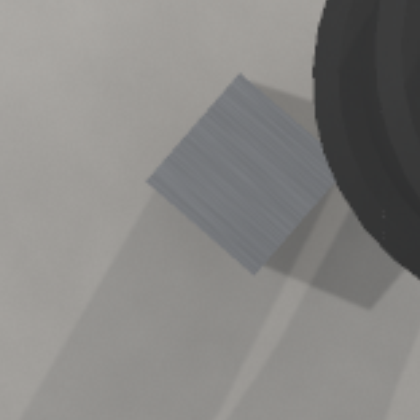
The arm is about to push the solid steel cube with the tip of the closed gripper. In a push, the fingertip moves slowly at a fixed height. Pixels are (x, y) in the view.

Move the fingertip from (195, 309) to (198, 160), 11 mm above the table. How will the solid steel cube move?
It slides, and turns clockwise by about 20° (seen from above).
